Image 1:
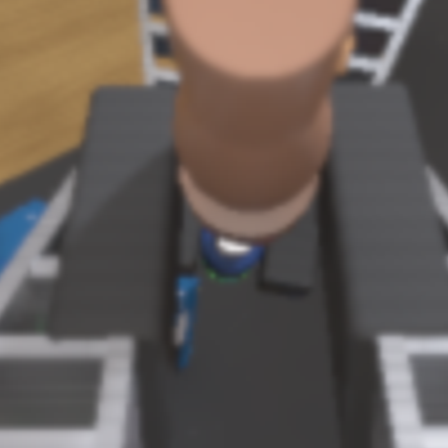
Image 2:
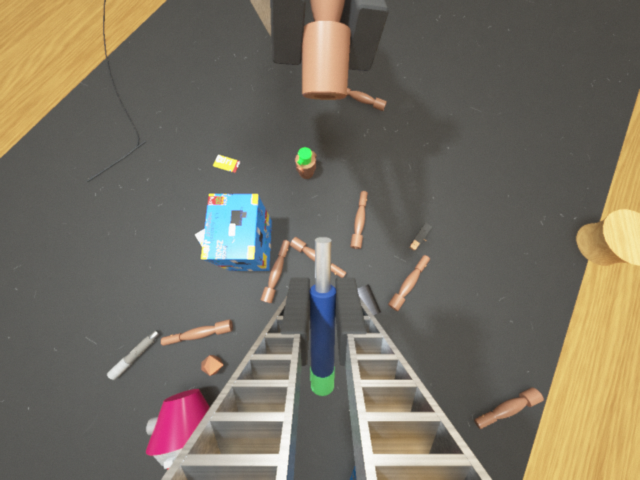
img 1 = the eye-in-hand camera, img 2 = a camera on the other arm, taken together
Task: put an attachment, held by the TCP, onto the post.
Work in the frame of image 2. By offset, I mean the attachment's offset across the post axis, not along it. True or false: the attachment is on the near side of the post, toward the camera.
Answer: True

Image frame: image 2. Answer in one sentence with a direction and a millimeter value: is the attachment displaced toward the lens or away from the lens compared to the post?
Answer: It is displaced 2 mm toward the lens.

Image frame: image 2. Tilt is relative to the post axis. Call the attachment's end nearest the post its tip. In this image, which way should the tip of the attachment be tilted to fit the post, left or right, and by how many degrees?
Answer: Right, 2 degrees

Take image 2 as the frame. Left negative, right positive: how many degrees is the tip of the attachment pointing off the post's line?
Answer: -2°
